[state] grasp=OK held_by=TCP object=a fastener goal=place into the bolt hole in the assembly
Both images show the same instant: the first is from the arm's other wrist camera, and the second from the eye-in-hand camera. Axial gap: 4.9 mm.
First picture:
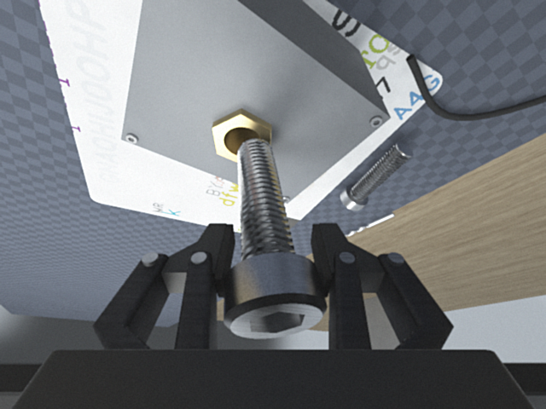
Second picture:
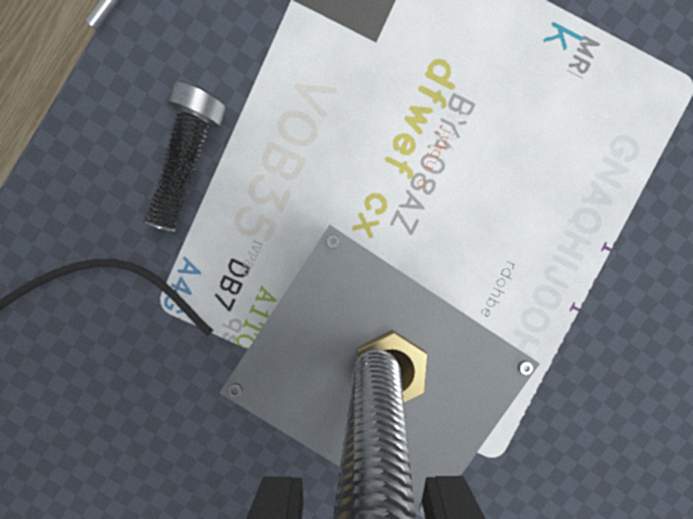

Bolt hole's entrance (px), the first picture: x=242, y=142
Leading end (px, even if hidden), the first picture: x=255, y=153
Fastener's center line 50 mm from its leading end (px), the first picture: x=264, y=221
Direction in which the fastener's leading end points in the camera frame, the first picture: [-0.12, -0.71, 0.70]
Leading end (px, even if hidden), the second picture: x=376, y=369
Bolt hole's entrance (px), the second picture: x=391, y=372
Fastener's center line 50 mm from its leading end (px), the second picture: x=375, y=476
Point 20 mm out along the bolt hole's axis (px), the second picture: x=400, y=395
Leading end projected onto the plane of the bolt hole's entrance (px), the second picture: x=375, y=364
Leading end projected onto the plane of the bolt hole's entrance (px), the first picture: x=255, y=147
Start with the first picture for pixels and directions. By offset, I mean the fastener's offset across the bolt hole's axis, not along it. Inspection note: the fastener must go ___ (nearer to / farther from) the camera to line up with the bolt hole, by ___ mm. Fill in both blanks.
Nearer to, 2 mm
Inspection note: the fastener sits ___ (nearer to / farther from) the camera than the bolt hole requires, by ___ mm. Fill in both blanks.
Farther from, 2 mm
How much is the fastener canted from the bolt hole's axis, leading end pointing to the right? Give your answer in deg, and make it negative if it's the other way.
-6
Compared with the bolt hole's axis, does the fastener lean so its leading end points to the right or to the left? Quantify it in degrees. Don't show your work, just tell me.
Left, 6°
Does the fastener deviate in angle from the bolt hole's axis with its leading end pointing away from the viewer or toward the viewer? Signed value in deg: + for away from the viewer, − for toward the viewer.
10
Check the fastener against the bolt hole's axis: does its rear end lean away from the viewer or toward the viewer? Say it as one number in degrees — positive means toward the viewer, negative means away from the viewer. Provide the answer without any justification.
10
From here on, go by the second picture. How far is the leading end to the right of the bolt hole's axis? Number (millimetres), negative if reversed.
-6
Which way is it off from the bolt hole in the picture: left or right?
Left
